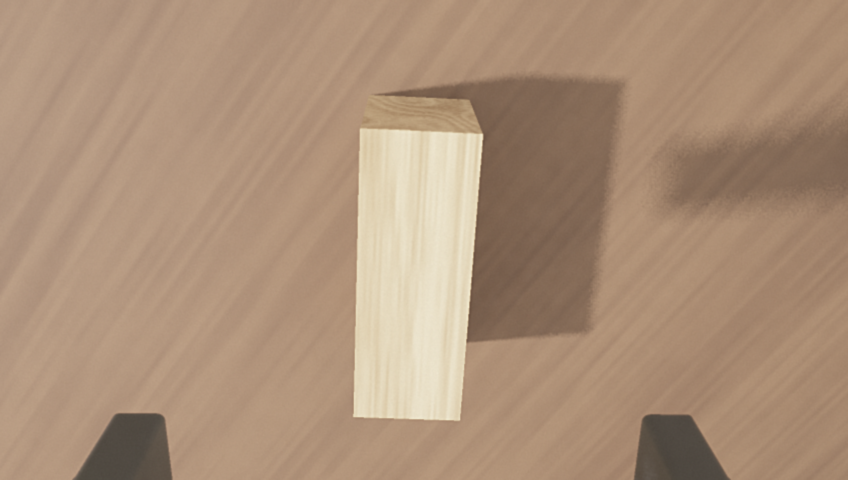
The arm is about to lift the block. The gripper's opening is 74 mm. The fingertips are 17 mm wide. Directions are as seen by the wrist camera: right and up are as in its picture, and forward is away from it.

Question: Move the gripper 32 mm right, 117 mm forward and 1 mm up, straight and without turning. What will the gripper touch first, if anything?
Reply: The block

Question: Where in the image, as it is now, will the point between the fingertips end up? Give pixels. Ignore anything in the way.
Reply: [517, 352]

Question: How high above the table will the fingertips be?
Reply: 5 mm
